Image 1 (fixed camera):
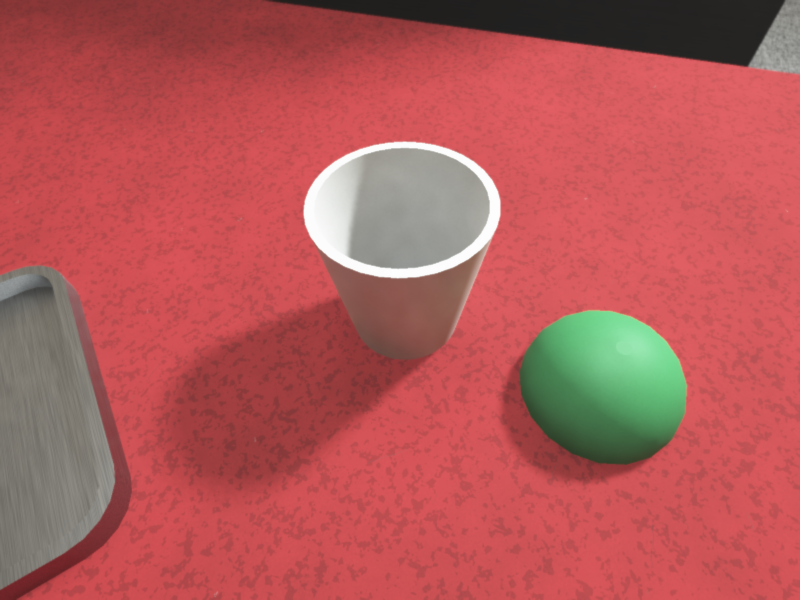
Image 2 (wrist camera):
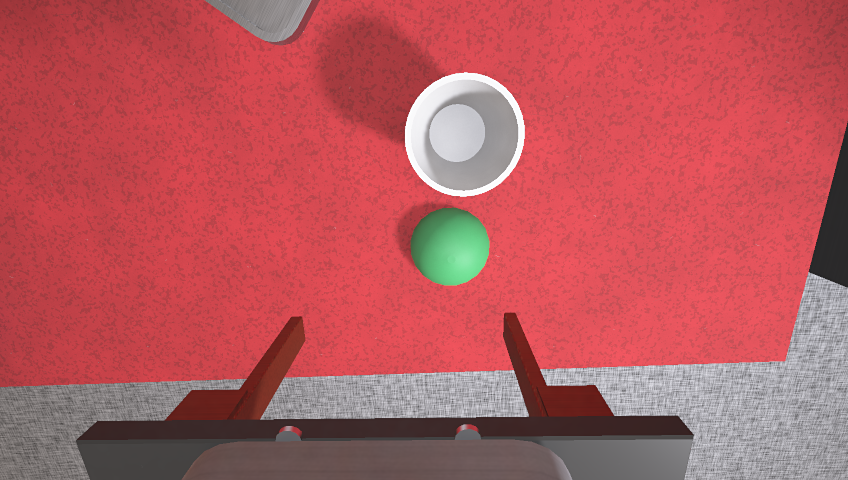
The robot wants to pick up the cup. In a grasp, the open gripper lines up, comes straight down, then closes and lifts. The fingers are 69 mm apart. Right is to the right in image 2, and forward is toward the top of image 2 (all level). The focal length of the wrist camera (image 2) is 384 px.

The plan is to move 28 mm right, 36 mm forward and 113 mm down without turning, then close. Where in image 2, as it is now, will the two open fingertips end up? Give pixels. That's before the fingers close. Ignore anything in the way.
[404, 177] and [520, 174]

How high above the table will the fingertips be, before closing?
74 mm

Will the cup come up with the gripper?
No.
